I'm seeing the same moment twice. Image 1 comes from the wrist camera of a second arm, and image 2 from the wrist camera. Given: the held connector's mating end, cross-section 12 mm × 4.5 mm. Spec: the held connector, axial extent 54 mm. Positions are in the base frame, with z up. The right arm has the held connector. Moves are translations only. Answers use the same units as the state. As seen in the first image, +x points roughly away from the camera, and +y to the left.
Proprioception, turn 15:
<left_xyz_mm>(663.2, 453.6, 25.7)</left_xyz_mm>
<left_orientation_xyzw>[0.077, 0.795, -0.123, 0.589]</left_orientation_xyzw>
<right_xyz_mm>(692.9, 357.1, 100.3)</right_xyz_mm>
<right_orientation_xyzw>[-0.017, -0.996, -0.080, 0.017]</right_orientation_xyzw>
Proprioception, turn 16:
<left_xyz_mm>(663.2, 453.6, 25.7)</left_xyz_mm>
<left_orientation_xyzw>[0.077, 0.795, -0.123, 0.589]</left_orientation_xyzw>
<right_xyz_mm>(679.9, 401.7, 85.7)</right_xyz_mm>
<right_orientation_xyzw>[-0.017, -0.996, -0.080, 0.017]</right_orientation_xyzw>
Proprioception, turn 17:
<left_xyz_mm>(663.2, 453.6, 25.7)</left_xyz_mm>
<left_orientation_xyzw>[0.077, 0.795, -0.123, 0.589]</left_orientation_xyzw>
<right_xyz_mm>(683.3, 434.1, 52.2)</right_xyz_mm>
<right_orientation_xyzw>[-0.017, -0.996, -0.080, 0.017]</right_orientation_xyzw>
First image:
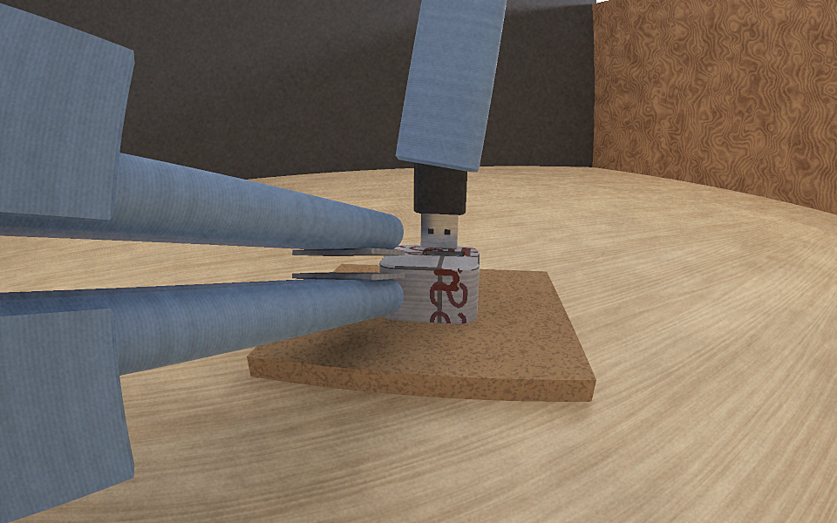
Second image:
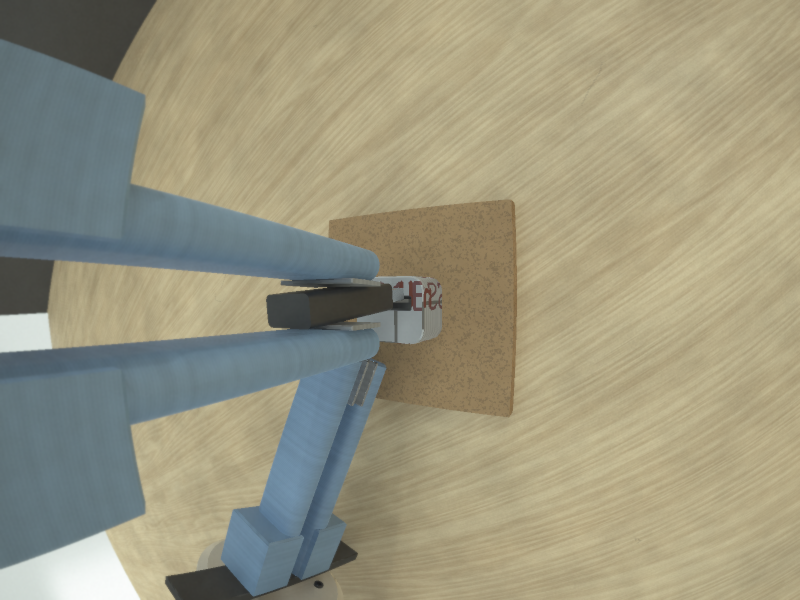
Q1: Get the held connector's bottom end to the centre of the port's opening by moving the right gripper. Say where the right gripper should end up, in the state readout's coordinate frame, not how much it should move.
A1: (679.8, 432.4, 50.8)
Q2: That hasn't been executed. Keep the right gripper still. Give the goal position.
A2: (683.3, 434.1, 52.2)
